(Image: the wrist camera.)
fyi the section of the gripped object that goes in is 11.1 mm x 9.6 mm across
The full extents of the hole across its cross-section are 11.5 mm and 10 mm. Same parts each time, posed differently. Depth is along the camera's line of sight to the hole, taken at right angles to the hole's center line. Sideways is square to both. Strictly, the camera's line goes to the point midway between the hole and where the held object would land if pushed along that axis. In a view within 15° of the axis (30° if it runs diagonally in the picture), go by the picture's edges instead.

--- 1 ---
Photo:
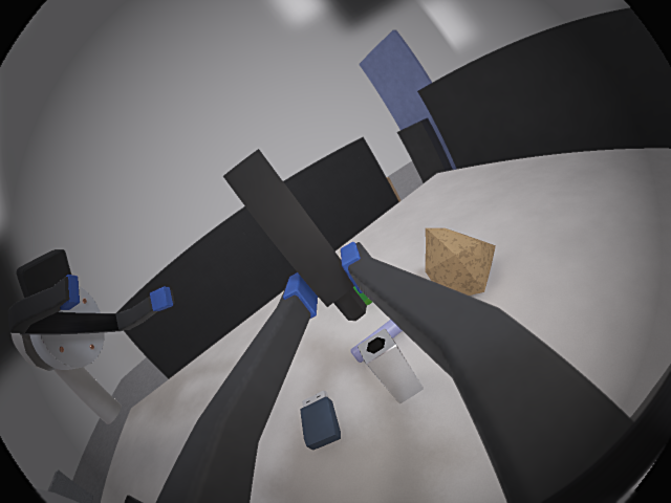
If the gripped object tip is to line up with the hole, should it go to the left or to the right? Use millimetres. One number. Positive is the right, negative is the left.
-1.6
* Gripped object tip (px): (357, 313)
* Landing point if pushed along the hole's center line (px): (378, 343)
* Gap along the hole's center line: 22.8 mm

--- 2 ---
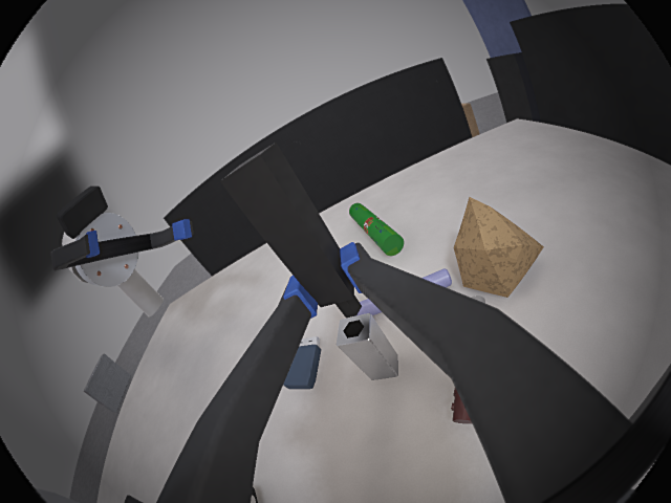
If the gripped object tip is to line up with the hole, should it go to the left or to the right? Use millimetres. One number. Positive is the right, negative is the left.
-5.2
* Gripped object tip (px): (351, 309)
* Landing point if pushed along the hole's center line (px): (358, 317)
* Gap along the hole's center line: 7.2 mm

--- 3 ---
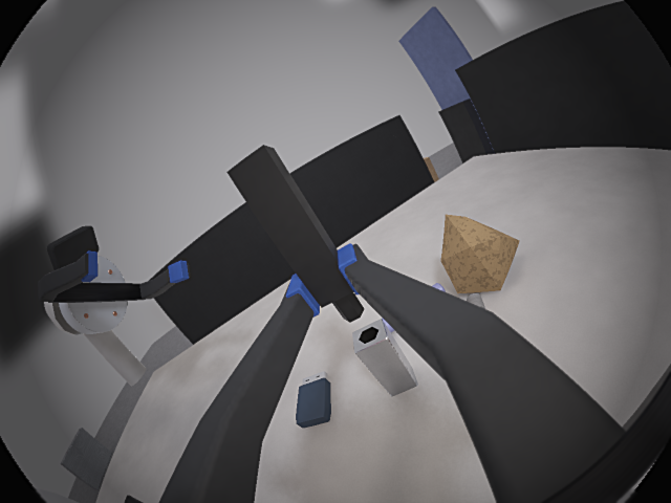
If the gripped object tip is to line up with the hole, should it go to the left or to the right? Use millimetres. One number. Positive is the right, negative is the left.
0.0
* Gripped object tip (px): (354, 314)
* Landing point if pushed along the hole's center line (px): (368, 334)
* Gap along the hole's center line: 15.1 mm

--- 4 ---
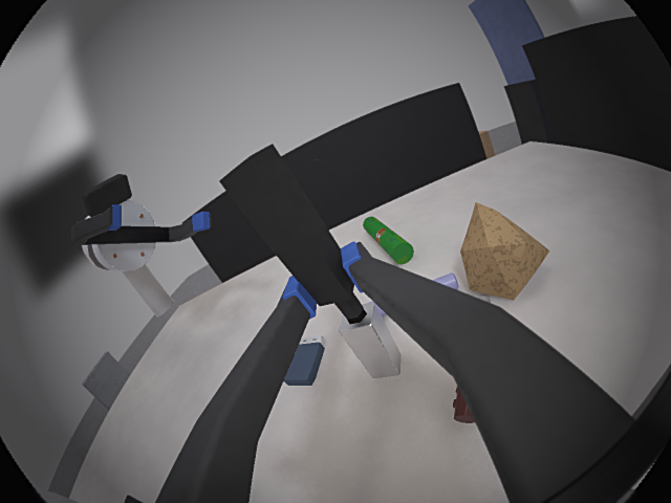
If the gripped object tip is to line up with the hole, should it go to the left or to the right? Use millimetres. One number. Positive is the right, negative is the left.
-0.2
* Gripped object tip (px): (353, 310)
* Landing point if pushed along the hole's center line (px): (357, 317)
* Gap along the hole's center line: 4.8 mm

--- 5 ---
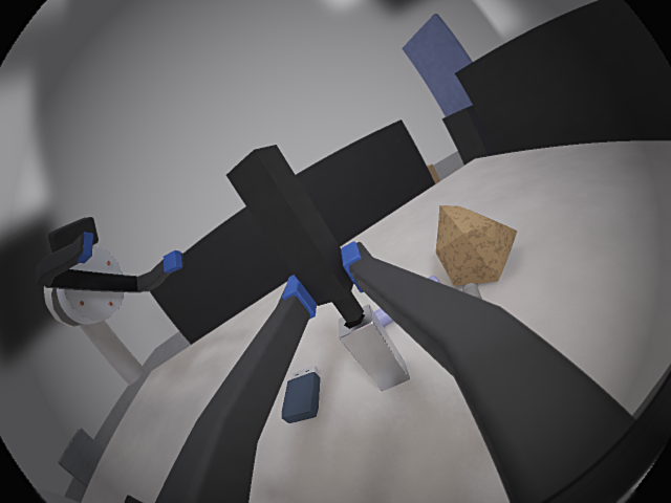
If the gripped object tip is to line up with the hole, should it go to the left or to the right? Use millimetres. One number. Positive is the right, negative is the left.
-1.5
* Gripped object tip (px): (354, 314)
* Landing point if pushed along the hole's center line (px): (357, 318)
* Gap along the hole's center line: 2.9 mm

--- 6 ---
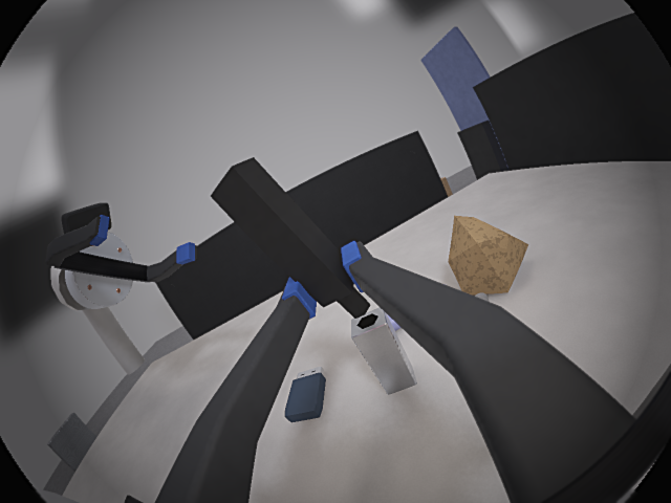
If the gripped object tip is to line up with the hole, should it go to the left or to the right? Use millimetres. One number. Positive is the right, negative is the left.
-0.1
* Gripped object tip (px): (361, 309)
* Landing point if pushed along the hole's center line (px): (367, 321)
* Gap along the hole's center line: 7.1 mm
